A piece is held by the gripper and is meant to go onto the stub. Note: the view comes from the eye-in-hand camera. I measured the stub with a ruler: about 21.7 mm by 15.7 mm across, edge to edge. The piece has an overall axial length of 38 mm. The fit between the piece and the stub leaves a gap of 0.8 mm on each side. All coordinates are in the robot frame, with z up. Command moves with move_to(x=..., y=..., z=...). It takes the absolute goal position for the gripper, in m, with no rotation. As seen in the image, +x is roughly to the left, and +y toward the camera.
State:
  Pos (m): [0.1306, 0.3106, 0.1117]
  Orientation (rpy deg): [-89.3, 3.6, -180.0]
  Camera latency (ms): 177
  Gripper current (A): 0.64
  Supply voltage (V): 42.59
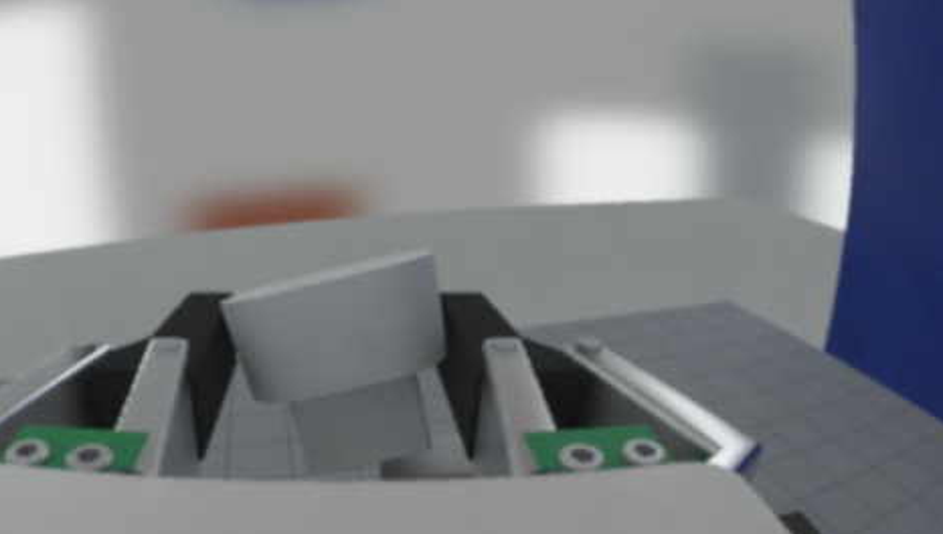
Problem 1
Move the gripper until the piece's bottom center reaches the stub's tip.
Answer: move_to(x=0.1177, y=0.3086, z=0.1074)
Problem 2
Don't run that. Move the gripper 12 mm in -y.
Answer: move_to(x=0.1306, y=0.2986, z=0.1117)
